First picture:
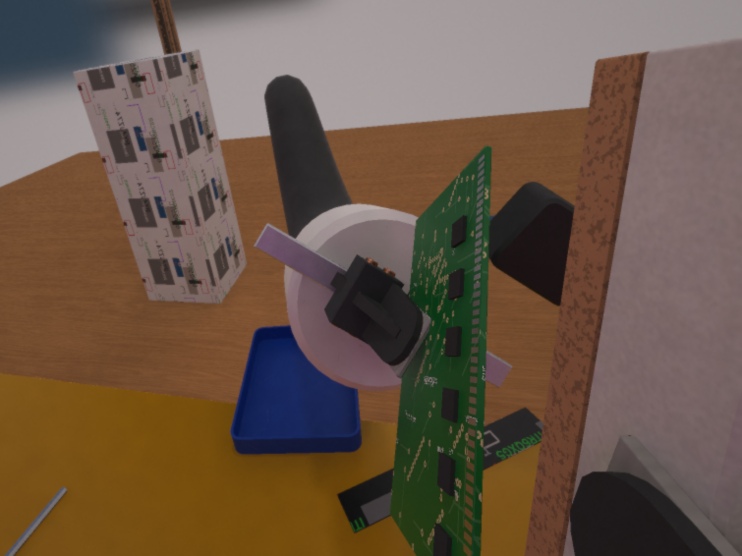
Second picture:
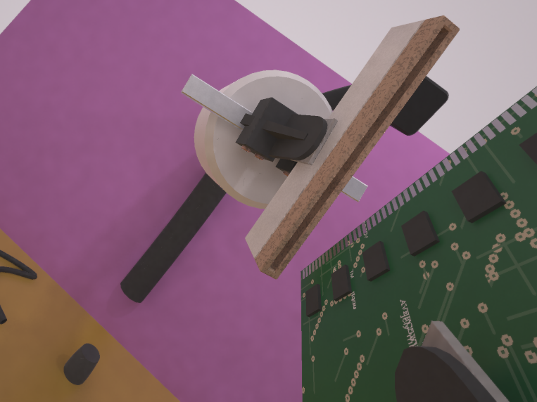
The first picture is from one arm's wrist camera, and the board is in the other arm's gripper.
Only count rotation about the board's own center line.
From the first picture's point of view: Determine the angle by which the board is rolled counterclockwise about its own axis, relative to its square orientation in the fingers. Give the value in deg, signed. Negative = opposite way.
17
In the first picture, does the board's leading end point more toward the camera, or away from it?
Toward
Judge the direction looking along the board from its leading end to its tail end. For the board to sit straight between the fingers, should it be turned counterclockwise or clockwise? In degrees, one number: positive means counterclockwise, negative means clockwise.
-17
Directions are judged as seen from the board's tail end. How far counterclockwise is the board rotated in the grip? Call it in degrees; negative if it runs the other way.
-17
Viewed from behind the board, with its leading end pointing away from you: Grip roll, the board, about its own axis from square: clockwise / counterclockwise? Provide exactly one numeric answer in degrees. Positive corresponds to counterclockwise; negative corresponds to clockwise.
-17
